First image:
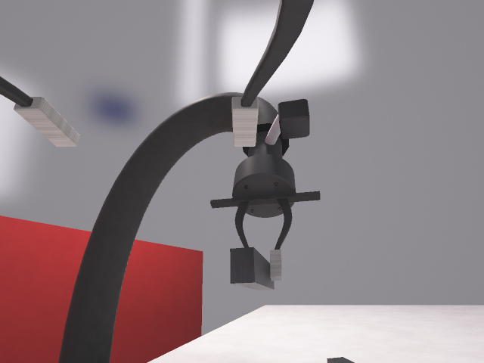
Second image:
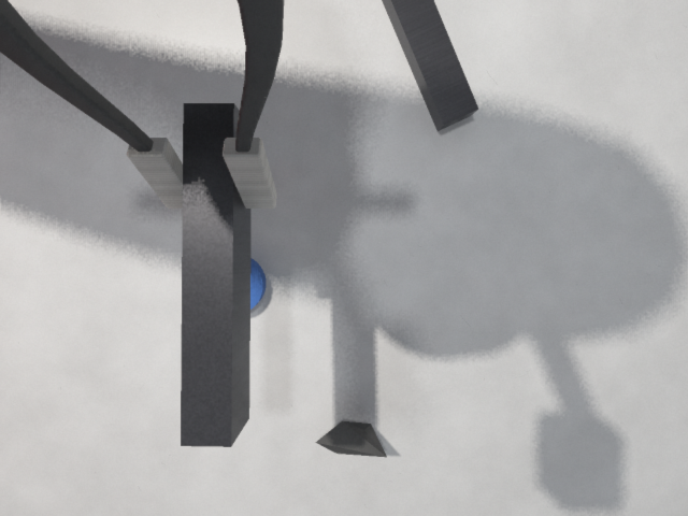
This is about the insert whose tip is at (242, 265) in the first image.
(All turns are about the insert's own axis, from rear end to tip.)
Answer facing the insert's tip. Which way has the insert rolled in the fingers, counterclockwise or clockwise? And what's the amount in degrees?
counterclockwise, 1°
